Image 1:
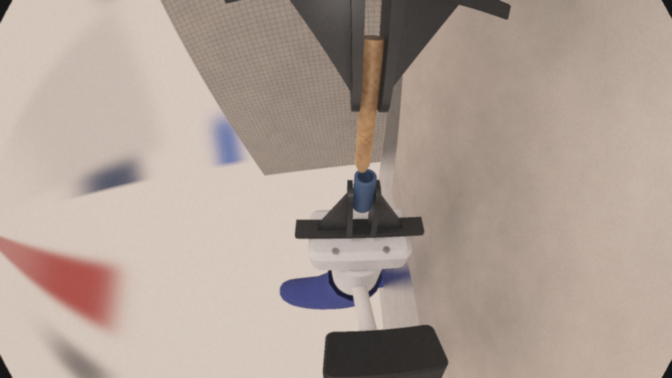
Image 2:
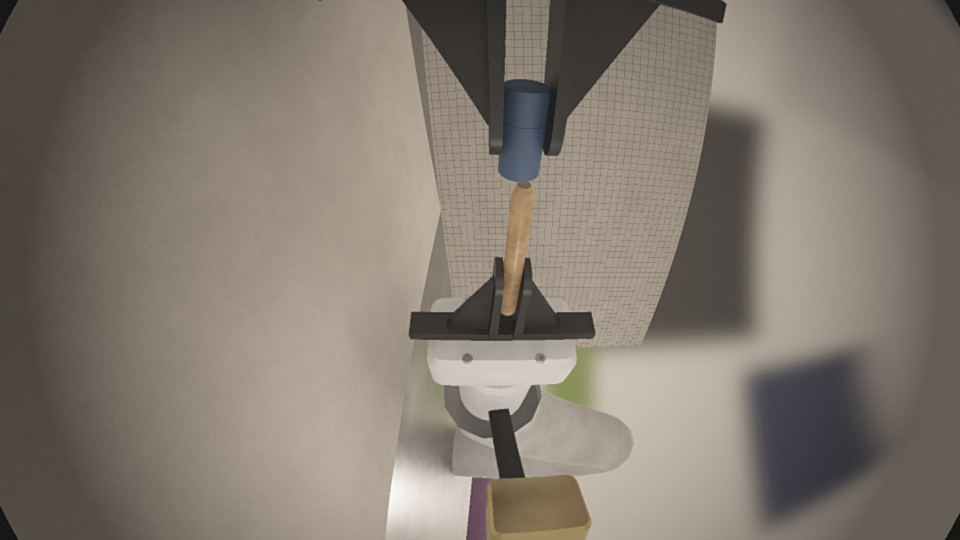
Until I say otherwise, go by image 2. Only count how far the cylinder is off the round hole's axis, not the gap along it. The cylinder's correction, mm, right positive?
-2 mm
